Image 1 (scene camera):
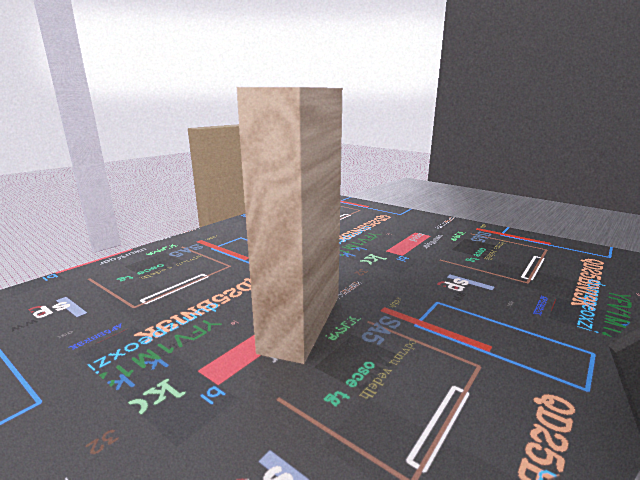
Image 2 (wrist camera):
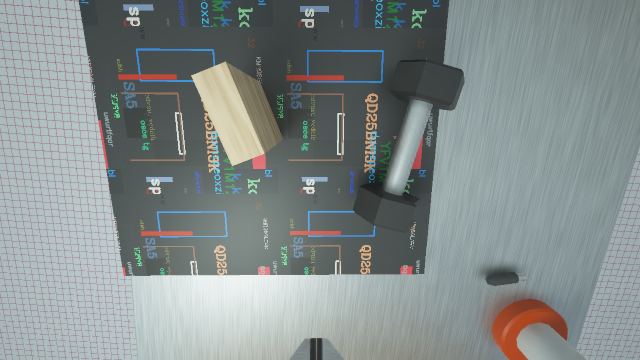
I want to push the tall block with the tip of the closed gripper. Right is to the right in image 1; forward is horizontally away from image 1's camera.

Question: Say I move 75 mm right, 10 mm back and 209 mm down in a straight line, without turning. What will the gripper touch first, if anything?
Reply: Nothing
